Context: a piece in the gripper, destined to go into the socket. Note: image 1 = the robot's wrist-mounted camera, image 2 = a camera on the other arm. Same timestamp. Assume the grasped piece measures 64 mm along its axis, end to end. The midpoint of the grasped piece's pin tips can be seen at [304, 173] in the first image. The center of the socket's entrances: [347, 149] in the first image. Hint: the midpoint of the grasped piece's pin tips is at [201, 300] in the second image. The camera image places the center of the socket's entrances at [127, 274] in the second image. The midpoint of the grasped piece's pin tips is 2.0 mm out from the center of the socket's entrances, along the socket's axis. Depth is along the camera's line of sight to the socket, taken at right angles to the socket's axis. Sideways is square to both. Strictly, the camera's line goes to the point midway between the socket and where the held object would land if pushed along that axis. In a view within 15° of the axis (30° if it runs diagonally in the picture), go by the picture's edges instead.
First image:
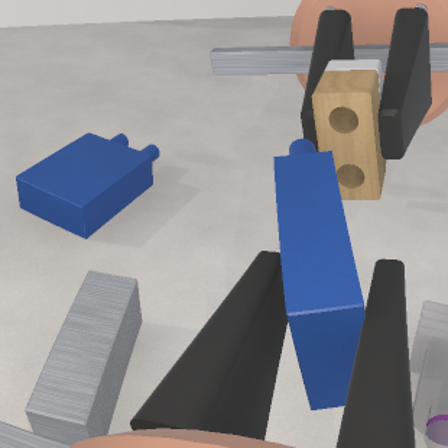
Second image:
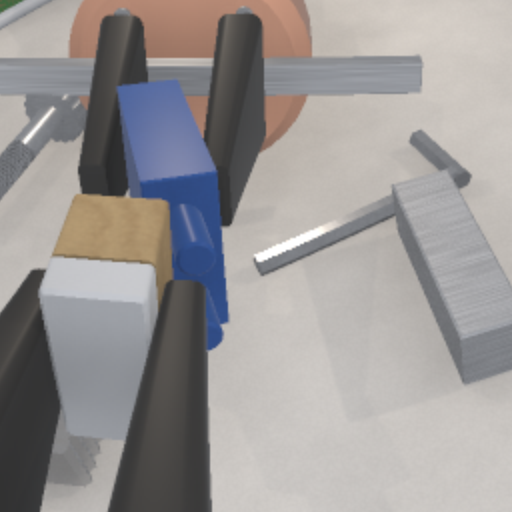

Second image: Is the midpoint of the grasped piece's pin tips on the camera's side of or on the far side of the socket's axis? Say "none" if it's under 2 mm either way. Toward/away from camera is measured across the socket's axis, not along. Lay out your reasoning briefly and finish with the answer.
The second image: leading end at [201, 300], socket at [127, 274]
The first image: leading end at [304, 173], socket at [347, 149]
Let g be the gap along the axis, d the offset away from the second image's camera, and s the offset to the right in the second image
s ≈ 13.5 mm
In the second image it looks -1.3 mm out along the axis: 0.67 g - 0.74 d + 0.05 s = -1.3
In the first image it looks 10.3 mm out along the axis: 0.53 g + 0.72 d + 0.45 s = 10.3
Solving: g = 1.9 mm, d = 4.4 mm
Answer: Far side
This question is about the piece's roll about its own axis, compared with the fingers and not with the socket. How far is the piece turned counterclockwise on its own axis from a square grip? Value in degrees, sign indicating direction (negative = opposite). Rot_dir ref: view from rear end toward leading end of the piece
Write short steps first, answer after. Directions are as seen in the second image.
Across its leading end, its midline runs from [181, 303] to [220, 297]
Square in the fingers, that would run from [181, 303] to [220, 298]
So it's rolled about 1° clockwise
Answer: -1
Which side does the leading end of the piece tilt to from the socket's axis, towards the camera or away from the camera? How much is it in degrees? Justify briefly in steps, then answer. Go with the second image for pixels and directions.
Leading end at [201, 300]
50 mm back along its center line: [161, 175]
If it were straight, that would be at [222, 151]
The difference has a component of 30.3 px away from the camera
At about 3.61 px/mm, that's 30.3 / 3.61 = 8.4 mm
Its rear end leans asin(8.4 / 50) = 10° that way, so its leading end points towards the camera
Answer: 10° towards
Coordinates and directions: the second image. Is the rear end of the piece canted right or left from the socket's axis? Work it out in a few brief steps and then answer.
Leading end at [201, 300]
50 mm back along its center line: [161, 175]
If it were straight, that would be at [222, 151]
The difference has a component of 54.8 px left
At about 4.39 px/mm, that's 54.8 / 4.39 = 12.5 mm
Its rear end leans asin(12.5 / 50) = 14° that way, so its leading end points right
Answer: Left
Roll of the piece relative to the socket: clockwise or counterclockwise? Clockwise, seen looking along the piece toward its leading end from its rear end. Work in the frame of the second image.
Clockwise
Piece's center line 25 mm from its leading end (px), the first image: [313, 235]
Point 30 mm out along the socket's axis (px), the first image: [326, 213]
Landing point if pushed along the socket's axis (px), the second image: [200, 308]
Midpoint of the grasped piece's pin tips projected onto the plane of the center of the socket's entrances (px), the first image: [306, 170]
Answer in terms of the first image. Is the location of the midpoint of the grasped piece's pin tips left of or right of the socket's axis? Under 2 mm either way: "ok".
Left
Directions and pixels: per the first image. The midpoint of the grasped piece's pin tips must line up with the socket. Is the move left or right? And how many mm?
8.6 mm right
